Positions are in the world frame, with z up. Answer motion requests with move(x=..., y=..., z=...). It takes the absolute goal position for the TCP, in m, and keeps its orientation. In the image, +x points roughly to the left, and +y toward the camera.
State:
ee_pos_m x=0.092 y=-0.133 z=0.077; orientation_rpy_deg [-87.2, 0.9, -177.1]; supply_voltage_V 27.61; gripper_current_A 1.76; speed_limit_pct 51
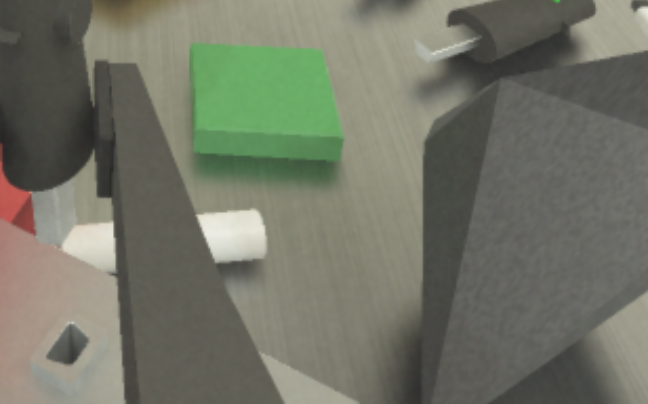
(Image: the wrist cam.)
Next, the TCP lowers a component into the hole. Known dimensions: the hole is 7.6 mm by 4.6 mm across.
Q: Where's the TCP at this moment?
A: x=0.092 y=-0.133 z=0.077
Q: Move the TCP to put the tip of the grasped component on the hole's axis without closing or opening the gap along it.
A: move(x=0.090, y=-0.130, z=0.077)
